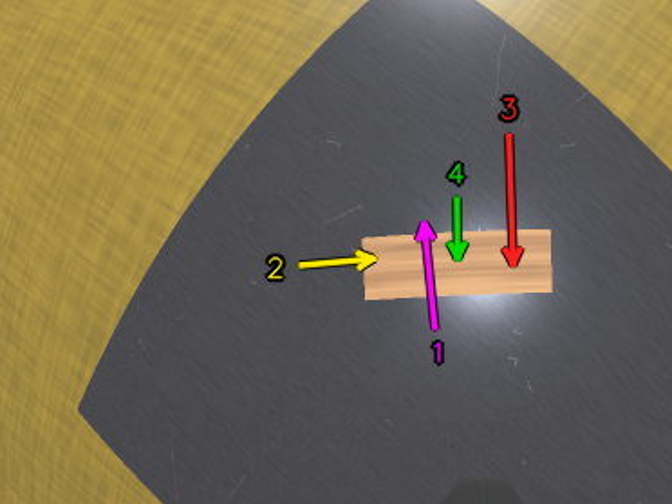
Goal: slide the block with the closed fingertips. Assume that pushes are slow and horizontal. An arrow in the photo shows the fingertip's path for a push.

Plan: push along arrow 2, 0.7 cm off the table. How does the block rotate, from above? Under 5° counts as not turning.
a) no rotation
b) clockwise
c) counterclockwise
a
